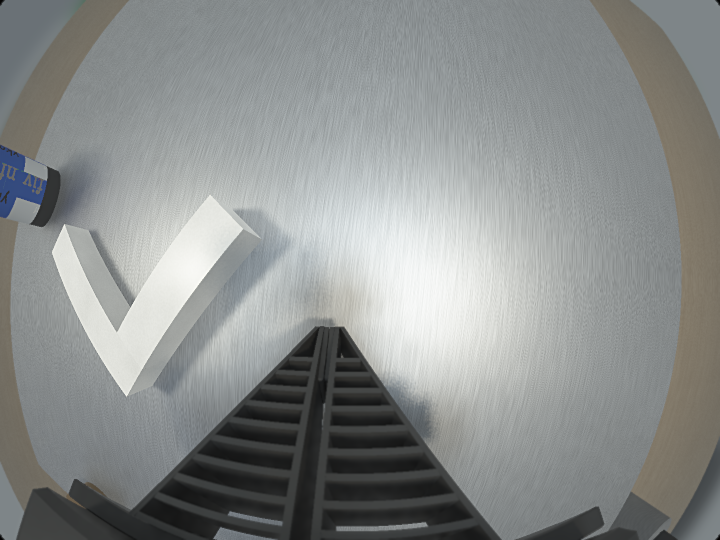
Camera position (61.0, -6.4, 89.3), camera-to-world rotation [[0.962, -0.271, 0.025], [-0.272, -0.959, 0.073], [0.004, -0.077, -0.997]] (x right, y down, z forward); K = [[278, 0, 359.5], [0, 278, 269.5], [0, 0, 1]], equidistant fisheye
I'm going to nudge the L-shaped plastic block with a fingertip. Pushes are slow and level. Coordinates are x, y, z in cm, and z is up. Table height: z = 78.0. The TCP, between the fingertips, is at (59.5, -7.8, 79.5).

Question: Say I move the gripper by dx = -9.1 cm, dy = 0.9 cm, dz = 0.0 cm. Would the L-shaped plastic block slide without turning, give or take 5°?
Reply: No.
